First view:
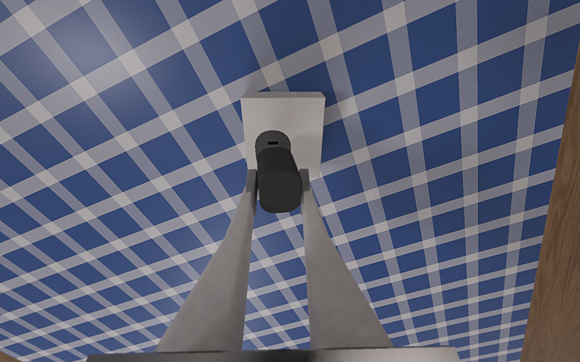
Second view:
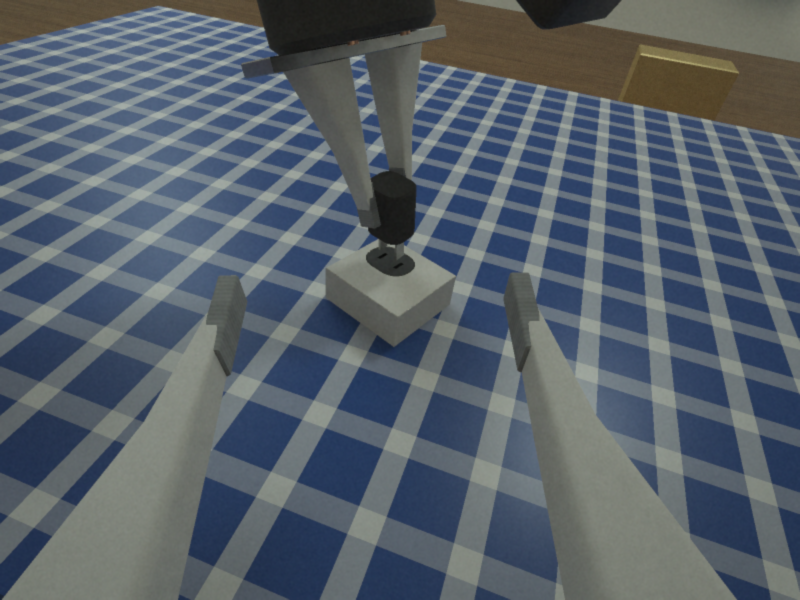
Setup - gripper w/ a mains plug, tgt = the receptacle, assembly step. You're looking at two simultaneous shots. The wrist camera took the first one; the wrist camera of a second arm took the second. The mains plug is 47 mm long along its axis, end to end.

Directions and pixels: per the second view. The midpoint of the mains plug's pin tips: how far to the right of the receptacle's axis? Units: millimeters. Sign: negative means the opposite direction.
-0.1
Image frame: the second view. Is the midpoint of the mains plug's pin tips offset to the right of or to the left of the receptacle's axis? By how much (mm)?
Left, 0.1 mm
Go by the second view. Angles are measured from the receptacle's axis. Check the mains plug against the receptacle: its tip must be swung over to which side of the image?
Left
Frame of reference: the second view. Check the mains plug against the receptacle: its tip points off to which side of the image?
Right
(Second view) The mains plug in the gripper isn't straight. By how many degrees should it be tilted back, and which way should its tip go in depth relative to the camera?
6°, tip toward the camera
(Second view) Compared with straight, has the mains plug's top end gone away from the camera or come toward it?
Toward
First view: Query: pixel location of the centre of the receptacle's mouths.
(273, 151)
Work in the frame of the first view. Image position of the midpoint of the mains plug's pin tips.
(272, 155)
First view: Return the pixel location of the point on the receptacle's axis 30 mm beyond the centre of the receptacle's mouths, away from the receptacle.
(270, 172)
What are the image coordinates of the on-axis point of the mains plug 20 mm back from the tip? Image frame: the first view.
(275, 168)
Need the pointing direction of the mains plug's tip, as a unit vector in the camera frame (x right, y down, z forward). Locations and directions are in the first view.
[-0.15, -0.49, 0.86]
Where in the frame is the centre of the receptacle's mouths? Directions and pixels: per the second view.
(390, 260)
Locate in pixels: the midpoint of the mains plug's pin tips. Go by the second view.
(391, 252)
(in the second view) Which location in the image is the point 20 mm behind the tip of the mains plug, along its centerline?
(391, 225)
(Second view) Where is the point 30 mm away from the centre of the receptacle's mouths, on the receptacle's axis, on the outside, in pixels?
(395, 217)
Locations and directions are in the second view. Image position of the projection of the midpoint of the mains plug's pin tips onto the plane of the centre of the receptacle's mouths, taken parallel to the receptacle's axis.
(390, 260)
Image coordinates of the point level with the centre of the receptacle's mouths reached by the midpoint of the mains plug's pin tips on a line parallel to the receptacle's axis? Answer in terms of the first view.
(273, 151)
